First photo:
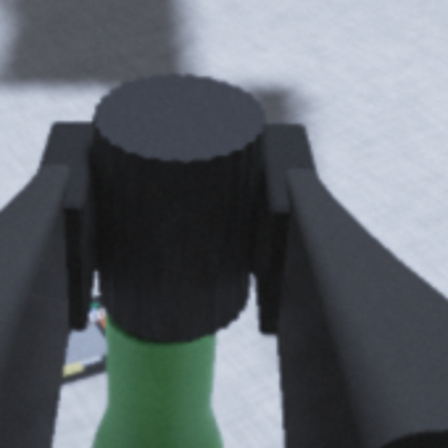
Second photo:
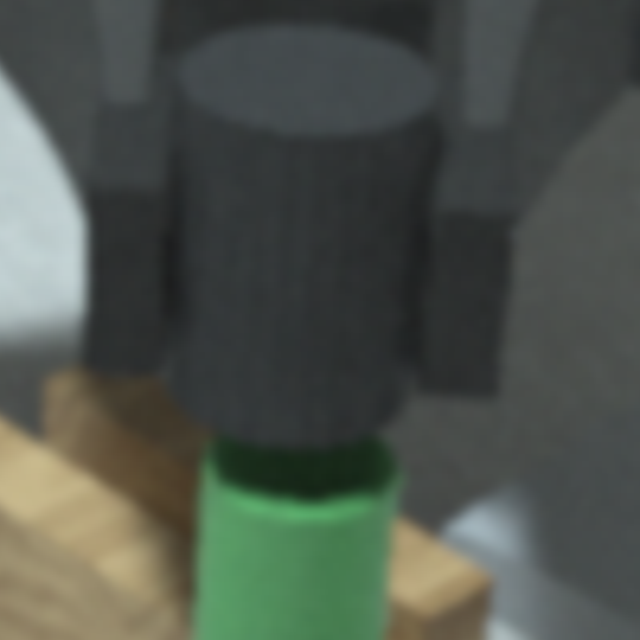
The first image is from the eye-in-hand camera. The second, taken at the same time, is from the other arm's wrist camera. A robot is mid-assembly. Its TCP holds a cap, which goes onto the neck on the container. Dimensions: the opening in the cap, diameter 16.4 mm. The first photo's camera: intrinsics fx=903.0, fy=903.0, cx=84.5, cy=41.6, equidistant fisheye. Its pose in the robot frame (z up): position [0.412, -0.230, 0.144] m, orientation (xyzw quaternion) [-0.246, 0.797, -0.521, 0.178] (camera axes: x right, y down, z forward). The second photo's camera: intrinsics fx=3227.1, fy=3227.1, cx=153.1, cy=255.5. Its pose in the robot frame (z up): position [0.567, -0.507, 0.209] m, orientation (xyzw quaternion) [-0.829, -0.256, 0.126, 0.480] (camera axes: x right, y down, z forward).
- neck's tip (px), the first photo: (162, 307)
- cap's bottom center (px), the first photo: (174, 289)
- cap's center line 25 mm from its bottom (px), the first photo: (179, 130)
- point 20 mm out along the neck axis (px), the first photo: (165, 187)
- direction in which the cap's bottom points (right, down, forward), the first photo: [0.03, 0.90, 0.43]
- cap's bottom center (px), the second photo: (288, 382)
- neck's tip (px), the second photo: (302, 458)
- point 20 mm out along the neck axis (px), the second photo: (317, 247)
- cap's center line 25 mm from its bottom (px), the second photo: (306, 105)
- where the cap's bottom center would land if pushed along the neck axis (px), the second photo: (284, 439)
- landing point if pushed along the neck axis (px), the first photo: (173, 320)
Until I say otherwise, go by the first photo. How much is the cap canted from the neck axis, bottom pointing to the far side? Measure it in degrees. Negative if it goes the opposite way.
3
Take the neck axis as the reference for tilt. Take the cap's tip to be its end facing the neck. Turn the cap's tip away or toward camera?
toward
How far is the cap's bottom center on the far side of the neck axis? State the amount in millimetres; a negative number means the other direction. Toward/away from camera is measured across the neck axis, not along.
-2.7
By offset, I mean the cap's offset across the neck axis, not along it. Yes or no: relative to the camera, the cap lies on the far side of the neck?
No
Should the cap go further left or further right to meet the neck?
left
